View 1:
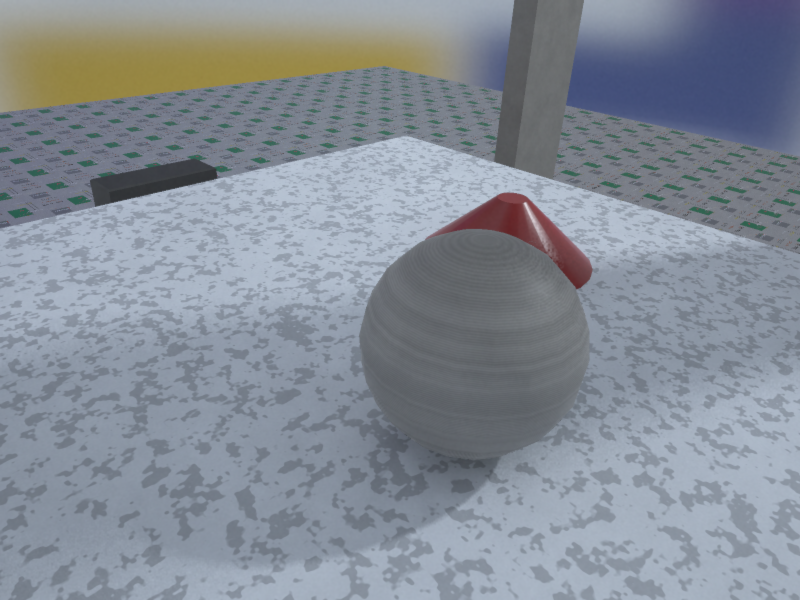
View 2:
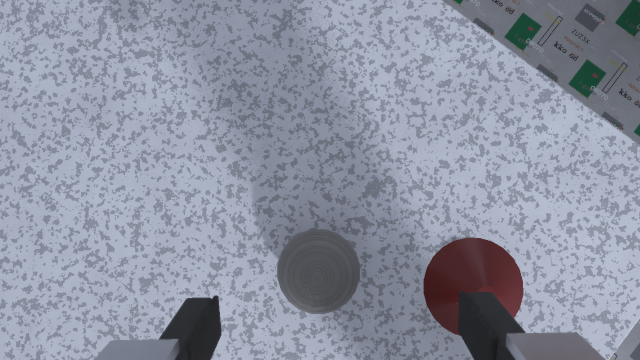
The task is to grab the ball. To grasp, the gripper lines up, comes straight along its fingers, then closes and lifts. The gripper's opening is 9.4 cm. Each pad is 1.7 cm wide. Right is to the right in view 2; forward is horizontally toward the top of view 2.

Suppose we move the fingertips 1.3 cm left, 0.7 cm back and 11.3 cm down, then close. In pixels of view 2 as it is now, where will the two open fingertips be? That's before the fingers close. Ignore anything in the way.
(245, 280) and (386, 277)

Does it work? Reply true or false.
true

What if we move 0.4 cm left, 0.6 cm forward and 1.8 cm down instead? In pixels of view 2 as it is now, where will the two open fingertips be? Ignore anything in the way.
(222, 289) and (436, 285)

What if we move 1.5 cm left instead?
(181, 314) and (418, 310)

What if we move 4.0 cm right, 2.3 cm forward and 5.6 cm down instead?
(323, 243) and (500, 239)

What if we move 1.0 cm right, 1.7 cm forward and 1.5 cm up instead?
(237, 278) and (498, 273)

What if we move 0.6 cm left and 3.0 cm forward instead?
(206, 238) and (441, 233)

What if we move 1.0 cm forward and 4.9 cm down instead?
(245, 269) and (427, 265)

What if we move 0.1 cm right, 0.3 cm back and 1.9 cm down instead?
(234, 310) and (447, 306)
